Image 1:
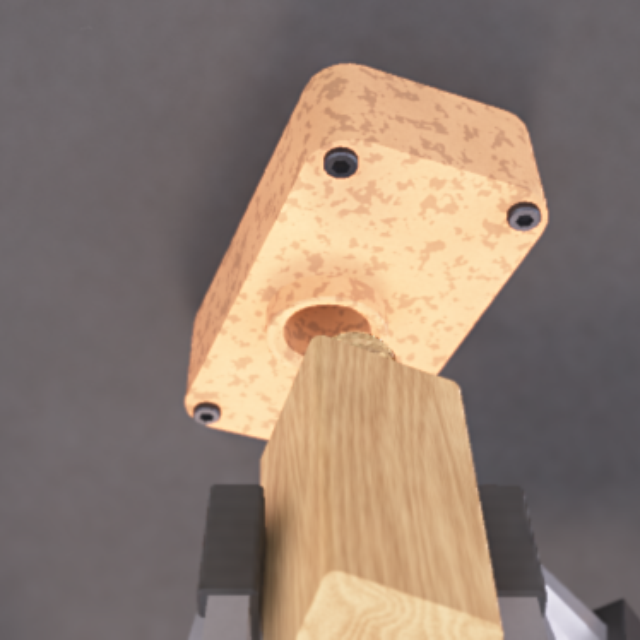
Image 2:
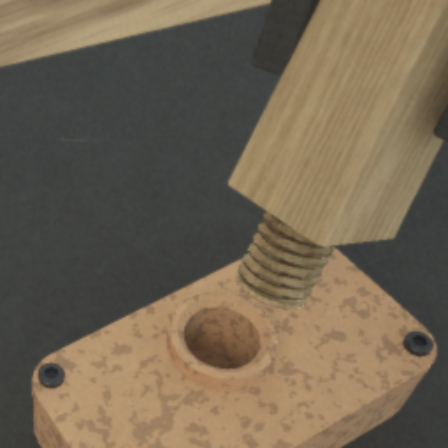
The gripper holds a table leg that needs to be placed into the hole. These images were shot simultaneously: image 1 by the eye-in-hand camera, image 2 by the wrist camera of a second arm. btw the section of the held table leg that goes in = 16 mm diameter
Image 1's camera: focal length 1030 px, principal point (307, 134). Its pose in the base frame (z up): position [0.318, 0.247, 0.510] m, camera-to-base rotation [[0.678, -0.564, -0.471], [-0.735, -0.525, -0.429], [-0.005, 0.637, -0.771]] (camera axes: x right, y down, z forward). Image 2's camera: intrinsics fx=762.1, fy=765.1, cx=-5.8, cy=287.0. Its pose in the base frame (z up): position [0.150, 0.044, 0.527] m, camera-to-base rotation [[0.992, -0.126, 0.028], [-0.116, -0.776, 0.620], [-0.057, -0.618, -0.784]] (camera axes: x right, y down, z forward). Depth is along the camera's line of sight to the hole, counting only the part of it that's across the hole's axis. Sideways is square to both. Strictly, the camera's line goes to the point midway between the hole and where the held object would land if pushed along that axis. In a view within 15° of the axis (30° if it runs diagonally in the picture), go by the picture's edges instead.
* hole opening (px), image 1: (327, 339)
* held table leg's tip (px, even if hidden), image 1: (354, 369)
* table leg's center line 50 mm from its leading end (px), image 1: (370, 544)
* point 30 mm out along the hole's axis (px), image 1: (328, 479)
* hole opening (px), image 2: (223, 332)
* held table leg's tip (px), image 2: (269, 290)
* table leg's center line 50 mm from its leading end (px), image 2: (383, 63)
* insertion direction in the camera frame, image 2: [0.06, 0.62, 0.78]
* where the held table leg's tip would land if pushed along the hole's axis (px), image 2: (257, 323)
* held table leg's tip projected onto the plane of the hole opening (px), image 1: (352, 315)
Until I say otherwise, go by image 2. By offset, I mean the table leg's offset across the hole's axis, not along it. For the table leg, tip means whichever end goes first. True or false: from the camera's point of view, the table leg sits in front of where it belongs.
False
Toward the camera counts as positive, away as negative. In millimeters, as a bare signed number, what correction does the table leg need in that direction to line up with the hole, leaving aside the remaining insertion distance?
6
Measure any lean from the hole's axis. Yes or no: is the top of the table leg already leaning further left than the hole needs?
no
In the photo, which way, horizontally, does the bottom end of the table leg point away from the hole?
Left
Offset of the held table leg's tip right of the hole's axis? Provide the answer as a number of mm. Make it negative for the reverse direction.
6
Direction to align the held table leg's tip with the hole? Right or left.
left
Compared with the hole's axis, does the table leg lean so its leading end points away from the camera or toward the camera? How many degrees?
toward, 25°
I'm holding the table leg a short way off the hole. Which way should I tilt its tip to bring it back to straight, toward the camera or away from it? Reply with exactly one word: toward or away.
away
